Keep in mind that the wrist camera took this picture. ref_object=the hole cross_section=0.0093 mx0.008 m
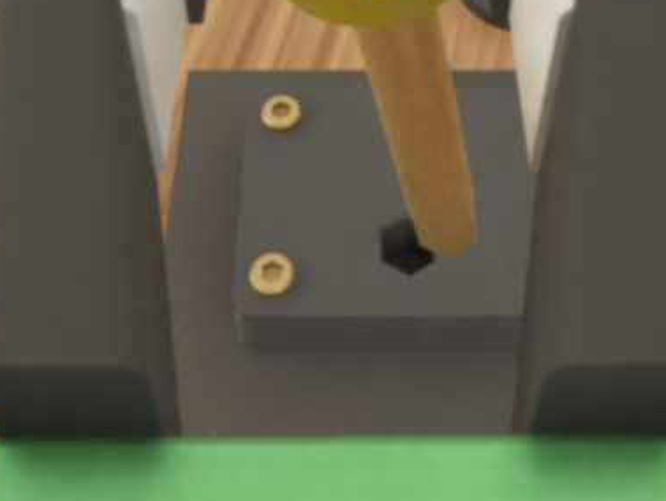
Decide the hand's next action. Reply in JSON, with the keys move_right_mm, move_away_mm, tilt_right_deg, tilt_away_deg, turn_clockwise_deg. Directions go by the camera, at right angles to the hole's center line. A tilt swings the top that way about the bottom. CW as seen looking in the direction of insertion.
{"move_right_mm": -5.1, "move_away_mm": 5.0, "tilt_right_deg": 8, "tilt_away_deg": 8, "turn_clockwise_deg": 0}
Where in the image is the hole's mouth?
(409, 243)
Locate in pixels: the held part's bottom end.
(447, 228)
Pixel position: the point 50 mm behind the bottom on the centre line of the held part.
(400, 35)
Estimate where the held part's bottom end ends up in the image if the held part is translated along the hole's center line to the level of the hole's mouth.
(441, 280)
